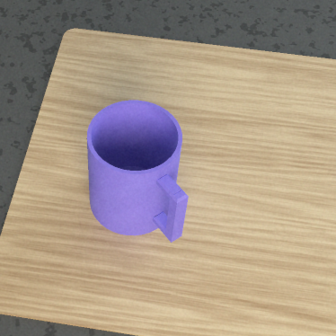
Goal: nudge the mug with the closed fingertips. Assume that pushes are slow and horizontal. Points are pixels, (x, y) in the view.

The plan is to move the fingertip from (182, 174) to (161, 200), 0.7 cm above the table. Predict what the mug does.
It slides, and turns clockwise by about 15° (seen from above).
